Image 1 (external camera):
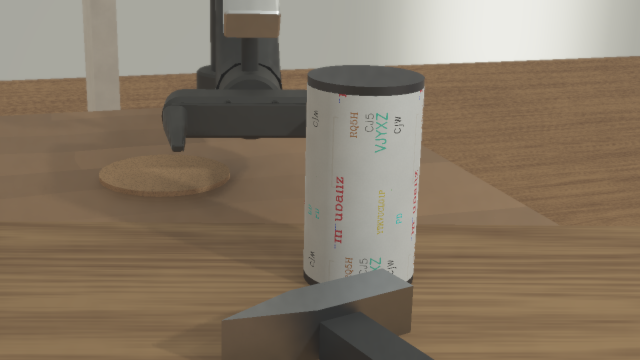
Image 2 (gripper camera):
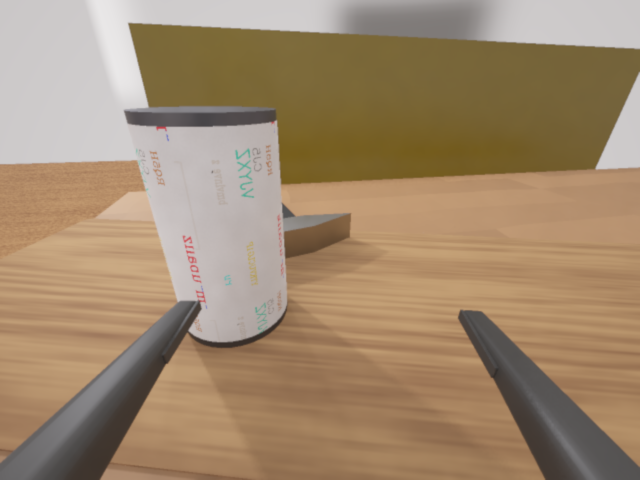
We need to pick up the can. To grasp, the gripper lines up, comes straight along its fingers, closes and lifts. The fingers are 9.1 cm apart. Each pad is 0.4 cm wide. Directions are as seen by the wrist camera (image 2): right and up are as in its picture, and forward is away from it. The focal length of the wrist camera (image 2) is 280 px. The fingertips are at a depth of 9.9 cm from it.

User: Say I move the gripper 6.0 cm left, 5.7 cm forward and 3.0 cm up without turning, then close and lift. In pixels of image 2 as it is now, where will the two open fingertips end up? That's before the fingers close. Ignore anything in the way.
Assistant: [138, 228] and [299, 232]

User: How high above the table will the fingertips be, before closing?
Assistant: 6.1 cm

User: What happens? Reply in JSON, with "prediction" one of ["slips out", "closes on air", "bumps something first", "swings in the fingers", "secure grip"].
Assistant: {"prediction": "secure grip"}

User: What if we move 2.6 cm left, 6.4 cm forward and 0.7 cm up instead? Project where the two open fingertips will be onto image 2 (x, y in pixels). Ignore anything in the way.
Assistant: [203, 268] and [358, 272]

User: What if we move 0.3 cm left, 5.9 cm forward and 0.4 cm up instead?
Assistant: [239, 273] and [400, 278]

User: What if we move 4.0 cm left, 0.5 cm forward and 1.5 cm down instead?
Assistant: [99, 341] and [341, 351]

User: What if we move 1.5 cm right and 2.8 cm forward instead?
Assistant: [260, 290] and [461, 297]

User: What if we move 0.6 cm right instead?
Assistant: [216, 304] and [474, 313]

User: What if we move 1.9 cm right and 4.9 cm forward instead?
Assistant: [275, 283] and [448, 288]

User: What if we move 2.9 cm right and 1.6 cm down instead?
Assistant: [283, 347] and [543, 358]

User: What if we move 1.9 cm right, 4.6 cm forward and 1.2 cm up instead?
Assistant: [274, 261] and [450, 267]
